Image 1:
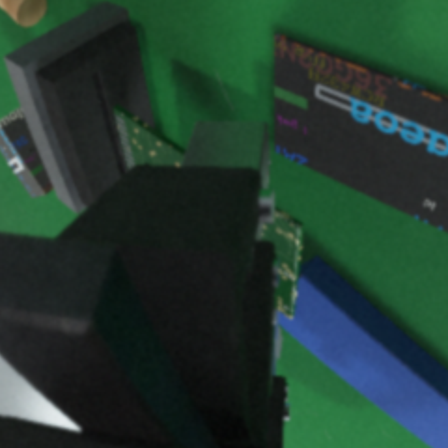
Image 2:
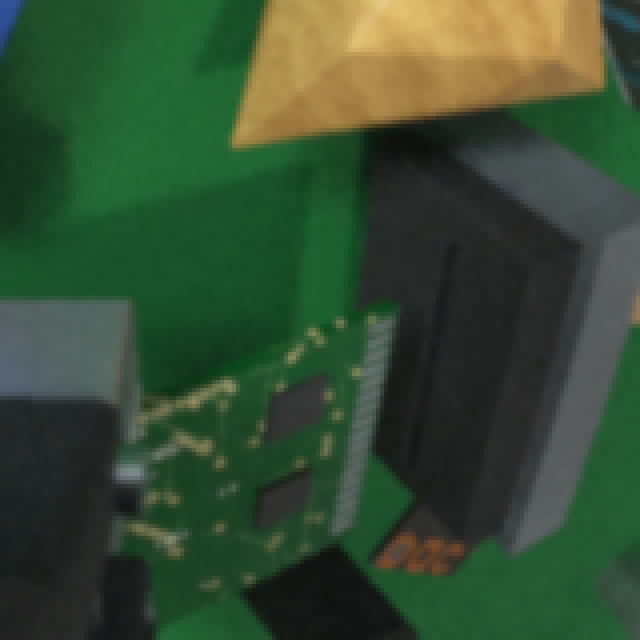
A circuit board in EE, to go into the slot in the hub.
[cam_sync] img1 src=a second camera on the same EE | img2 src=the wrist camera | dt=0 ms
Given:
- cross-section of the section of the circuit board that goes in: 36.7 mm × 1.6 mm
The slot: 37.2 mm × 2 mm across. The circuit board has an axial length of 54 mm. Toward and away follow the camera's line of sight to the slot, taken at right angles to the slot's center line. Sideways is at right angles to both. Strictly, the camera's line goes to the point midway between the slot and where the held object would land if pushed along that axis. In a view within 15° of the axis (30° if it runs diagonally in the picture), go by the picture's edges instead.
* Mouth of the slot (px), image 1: (110, 128)
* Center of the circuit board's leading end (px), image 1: (128, 160)
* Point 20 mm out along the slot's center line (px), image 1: (159, 157)
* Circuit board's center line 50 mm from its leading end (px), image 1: (280, 267)
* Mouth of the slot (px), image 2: (428, 362)
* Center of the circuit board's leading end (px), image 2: (370, 426)
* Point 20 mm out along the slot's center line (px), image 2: (300, 417)
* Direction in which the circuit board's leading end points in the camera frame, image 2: [0.85, -0.27, 0.46]
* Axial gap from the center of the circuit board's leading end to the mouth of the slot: 1.37 cm
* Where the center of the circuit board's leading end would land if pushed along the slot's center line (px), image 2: (456, 386)
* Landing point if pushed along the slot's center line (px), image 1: (96, 139)

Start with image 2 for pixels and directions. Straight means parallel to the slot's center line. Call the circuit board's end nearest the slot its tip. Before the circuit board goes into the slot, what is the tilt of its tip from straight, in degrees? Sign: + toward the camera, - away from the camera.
-4°

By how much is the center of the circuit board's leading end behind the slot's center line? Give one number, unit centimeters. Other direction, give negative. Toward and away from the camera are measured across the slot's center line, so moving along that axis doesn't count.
-0.37

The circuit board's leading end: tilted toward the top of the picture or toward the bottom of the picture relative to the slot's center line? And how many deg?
Up, 1°

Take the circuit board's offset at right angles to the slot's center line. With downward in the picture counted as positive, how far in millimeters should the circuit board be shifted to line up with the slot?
-4.2 mm

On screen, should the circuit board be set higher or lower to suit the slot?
higher
